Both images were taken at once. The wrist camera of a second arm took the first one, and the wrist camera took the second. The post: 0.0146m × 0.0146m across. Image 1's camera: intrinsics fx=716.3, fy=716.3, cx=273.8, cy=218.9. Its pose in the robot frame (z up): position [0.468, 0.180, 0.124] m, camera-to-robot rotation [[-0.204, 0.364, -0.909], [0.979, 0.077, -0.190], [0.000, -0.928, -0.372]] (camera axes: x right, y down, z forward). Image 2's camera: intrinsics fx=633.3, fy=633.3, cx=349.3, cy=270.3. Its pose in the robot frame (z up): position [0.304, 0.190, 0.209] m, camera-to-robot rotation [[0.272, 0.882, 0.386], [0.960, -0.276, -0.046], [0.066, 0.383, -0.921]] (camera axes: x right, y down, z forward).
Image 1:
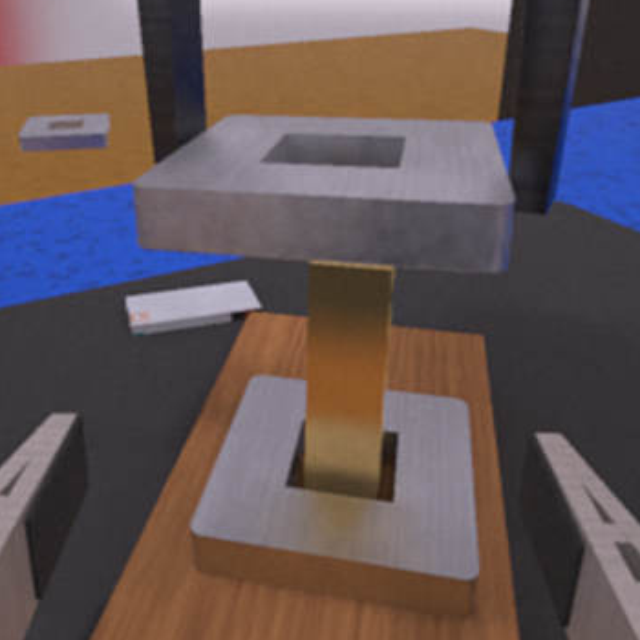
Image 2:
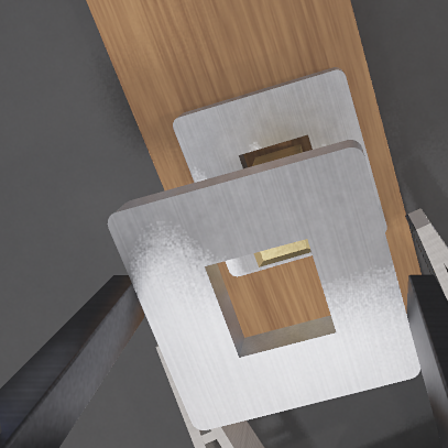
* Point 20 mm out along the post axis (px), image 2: [274, 266]
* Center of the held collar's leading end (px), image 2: [275, 283]
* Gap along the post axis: 9.6 mm
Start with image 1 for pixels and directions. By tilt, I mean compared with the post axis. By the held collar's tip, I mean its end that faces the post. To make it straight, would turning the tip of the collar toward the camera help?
No
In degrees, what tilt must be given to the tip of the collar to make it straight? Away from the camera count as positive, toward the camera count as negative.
+3°
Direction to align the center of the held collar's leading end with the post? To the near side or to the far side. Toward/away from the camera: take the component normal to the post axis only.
Far side
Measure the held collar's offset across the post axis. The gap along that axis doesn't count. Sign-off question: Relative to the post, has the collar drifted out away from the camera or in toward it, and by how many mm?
In toward the camera, 7.3 mm
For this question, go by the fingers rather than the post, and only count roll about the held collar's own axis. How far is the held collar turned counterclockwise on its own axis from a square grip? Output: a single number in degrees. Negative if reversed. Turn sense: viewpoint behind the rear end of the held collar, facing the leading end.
16
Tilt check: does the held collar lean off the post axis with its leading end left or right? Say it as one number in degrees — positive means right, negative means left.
1
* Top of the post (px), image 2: [278, 233]
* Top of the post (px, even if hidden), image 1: [354, 239]
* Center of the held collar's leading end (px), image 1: [336, 203]
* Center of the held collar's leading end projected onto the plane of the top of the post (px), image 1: [334, 255]
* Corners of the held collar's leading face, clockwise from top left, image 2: [118, 203], [359, 136], [417, 355], [203, 409]
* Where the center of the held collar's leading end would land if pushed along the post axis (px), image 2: [277, 266]
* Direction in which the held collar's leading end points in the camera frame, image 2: [-0.03, -0.35, 0.94]
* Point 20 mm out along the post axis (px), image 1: [359, 132]
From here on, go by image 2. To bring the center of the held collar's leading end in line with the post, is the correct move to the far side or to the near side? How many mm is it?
Near side, 8.1 mm
